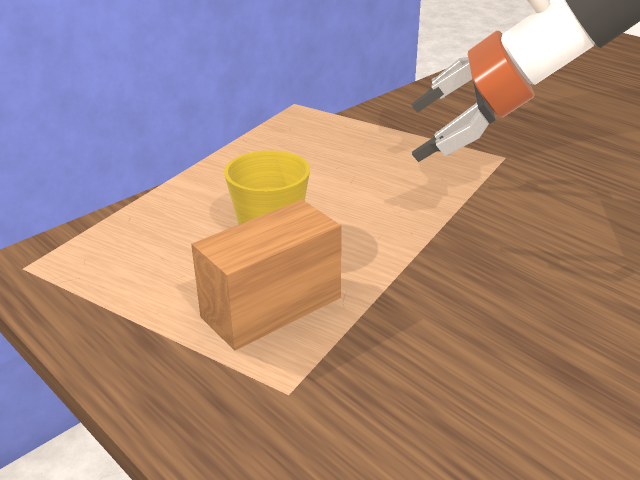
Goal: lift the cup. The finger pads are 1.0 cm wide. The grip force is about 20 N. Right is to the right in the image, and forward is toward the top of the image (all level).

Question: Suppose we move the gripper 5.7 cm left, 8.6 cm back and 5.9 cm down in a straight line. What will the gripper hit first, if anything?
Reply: Nothing
